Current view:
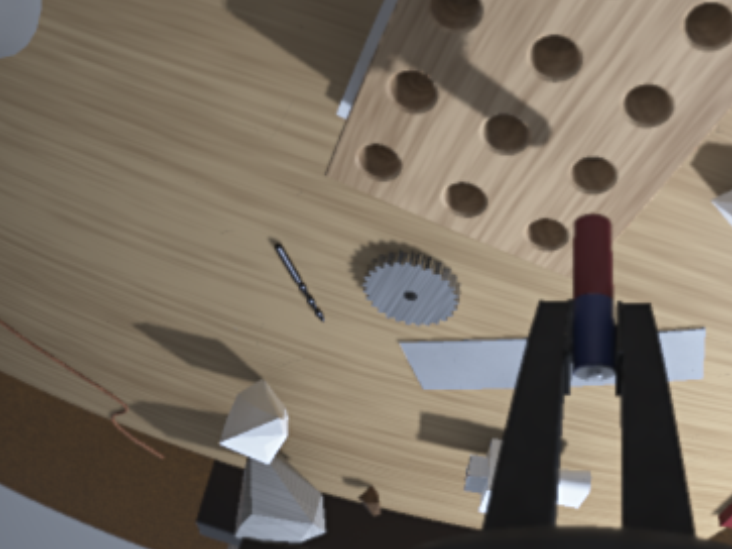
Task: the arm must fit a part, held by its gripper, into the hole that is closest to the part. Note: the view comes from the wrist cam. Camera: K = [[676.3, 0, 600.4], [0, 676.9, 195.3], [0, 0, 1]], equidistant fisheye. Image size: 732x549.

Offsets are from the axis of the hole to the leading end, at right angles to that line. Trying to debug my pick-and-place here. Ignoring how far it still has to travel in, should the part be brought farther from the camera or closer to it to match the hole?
Closer
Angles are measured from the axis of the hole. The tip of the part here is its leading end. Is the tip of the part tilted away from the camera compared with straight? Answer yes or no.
no
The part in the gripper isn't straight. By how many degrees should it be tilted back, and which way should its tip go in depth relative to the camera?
11°, tip away from the camera
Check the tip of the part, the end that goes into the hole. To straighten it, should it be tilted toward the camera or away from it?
Away from it
